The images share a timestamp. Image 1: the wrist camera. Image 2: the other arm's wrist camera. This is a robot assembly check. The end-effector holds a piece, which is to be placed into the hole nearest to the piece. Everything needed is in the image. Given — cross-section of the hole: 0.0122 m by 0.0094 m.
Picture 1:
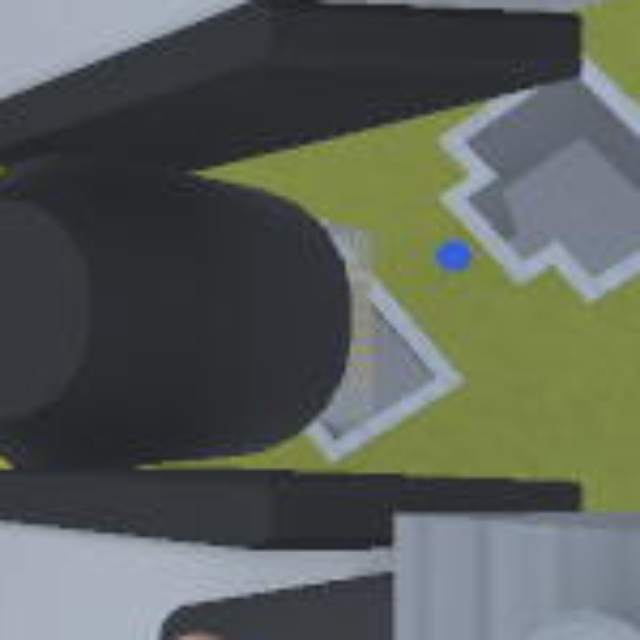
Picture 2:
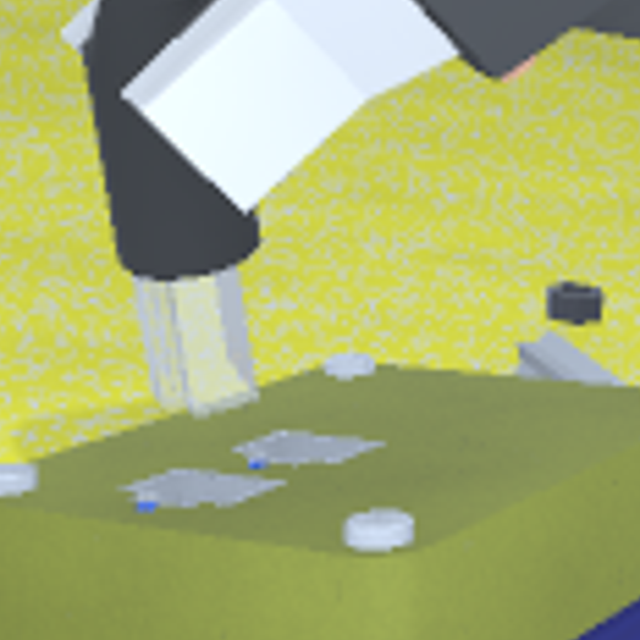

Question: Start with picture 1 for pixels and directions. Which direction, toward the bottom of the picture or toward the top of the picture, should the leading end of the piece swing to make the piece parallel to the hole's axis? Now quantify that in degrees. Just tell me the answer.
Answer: down, 9 deg
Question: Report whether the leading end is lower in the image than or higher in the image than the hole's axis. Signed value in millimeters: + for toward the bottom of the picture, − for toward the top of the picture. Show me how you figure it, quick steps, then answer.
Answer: Leading end at [315, 327], hole at [327, 339]
Gap along the axis ≈ 10.2 mm
Pushed straight in, it lands at [343, 358]
Its miss has a component of 20.8 px toward the bottom of the picture
Scale that way ≈ 14.29 px/mm
Offset = 20.8 / 14.29 = 1.5 mm
Answer: 1.5
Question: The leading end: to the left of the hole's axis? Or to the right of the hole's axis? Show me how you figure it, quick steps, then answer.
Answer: Leading end at [315, 327], hole at [327, 339]
Gap along the axis ≈ 10.2 mm
Pushed straight in, it lands at [343, 358]
Its miss has a component of 14.0 px to the right
Scale that way ≈ 16.5 px/mm
Offset = 14.0 / 16.5 = 0.8 mm
Answer: right
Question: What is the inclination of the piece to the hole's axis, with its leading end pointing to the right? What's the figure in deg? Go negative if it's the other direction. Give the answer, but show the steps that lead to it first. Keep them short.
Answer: Leading end at [315, 327]
30 mm back along its center line: [106, 316]
If it were straight, that would be at [202, 203]
The difference has a component of 109.6 px to the left
At about 21.45 px/mm, that's 109.6 / 21.45 = 5.1 mm
Its rear end leans asin(5.1 / 30) = 10° that way, so its leading end points to the right
Answer: 10
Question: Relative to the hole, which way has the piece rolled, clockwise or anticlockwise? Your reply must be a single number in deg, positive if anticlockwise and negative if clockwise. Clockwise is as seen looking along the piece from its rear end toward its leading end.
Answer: -37
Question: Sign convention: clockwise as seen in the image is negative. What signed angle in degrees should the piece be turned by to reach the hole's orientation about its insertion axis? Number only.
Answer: 37
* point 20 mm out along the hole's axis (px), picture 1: [266, 272]
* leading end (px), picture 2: [211, 389]
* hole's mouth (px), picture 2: [202, 486]
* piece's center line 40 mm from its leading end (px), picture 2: [150, 11]
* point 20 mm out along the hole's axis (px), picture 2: [194, 293]
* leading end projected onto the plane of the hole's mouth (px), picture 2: [216, 487]
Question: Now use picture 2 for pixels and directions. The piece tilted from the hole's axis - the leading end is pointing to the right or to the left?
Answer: right
